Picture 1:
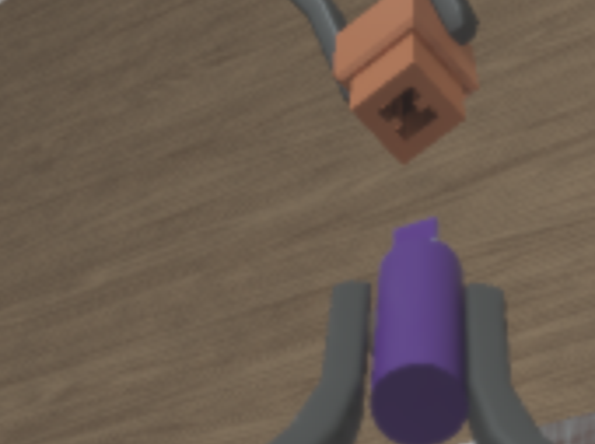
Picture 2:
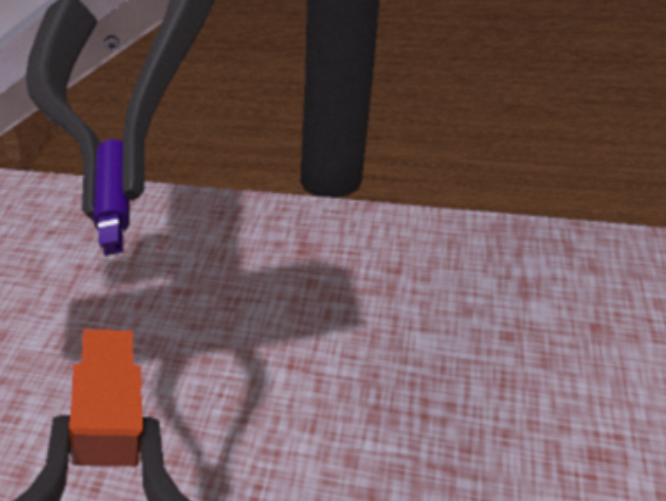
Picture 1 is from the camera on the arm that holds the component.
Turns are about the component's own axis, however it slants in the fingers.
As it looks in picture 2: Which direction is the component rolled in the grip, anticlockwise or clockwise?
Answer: Clockwise
